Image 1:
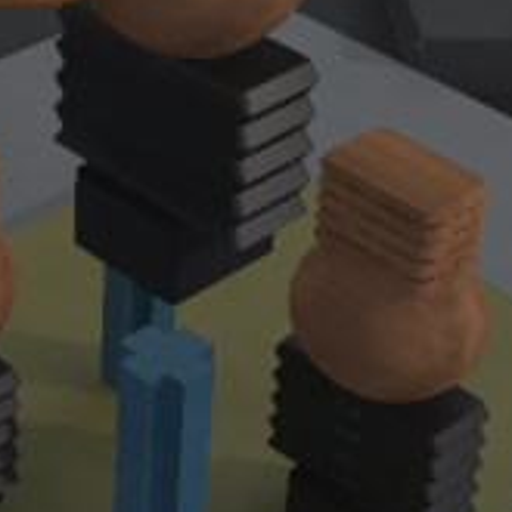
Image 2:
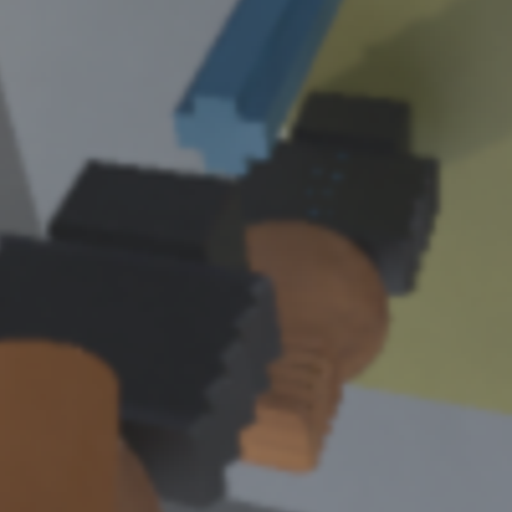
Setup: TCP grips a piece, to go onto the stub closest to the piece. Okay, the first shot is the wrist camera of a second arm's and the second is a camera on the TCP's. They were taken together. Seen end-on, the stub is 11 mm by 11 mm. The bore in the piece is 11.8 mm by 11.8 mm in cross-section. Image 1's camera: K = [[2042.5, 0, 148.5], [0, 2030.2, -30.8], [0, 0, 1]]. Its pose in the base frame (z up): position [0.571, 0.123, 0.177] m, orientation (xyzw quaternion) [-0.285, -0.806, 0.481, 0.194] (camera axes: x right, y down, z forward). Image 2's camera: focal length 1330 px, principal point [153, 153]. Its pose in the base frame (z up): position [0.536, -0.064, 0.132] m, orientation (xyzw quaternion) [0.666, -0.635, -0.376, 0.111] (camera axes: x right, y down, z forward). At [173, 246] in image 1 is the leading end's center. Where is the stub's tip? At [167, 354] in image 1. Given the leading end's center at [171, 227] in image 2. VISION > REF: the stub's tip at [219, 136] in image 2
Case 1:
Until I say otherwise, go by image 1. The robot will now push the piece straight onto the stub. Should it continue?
Yes. It's lined up and straight, so push it straight on.
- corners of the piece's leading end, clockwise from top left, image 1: [68, 242], [173, 189], [277, 250], [172, 310]
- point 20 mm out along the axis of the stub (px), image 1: [174, 215]
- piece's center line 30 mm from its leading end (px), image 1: [185, 21]
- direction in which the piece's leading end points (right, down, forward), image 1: [-0.04, 0.89, 0.46]
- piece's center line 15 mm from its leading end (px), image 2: [117, 329]
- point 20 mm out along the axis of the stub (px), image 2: [156, 255]
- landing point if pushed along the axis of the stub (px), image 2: [219, 136]
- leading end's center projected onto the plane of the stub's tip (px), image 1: [167, 354]
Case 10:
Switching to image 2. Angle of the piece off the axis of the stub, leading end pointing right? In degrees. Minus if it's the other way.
0
